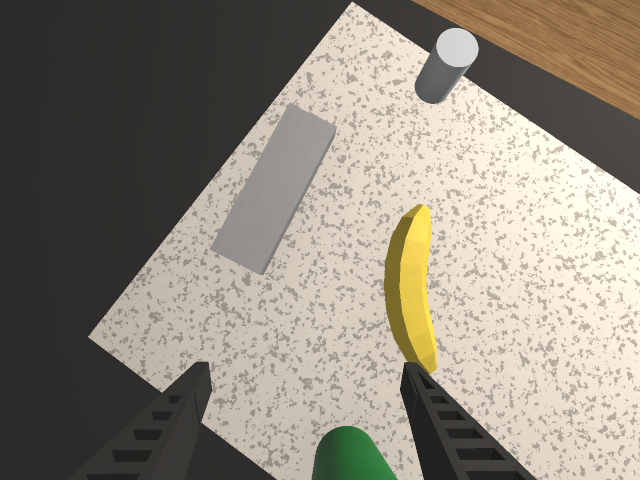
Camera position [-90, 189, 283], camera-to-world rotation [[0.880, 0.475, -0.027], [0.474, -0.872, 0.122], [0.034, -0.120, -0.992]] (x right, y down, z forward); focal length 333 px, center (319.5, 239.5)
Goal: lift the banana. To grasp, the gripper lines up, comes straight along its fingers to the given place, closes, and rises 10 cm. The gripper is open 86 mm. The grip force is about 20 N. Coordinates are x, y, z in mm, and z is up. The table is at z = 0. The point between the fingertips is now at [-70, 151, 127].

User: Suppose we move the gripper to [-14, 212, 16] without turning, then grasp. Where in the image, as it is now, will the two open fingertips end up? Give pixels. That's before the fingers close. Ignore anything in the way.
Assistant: [352, 300] and [459, 301]

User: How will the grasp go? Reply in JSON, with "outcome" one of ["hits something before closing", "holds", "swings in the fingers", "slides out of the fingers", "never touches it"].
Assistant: {"outcome": "holds"}

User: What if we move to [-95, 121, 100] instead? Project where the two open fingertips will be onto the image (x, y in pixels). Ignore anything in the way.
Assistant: [154, 391] and [321, 391]

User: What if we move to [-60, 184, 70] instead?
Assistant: [278, 308] and [414, 310]

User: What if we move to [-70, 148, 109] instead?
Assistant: [218, 370] and [389, 371]

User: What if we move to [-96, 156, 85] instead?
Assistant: [197, 324] and [346, 325]
